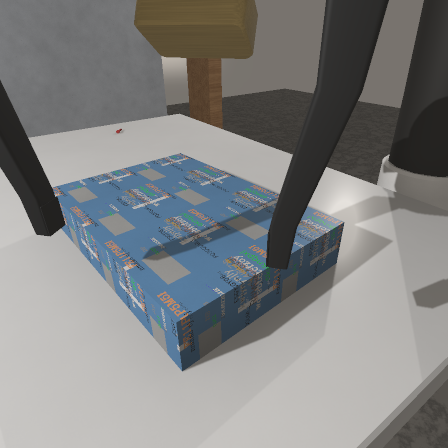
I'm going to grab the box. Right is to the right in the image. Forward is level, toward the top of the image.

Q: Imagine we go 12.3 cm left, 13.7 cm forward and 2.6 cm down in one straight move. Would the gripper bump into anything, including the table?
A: No.
